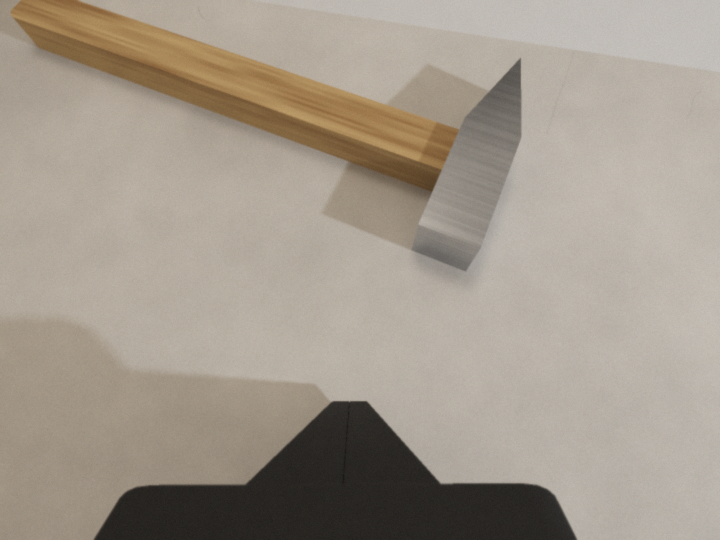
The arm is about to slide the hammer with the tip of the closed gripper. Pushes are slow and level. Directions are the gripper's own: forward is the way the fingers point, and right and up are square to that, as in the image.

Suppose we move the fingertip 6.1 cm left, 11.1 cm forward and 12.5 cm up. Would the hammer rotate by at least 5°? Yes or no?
Yes
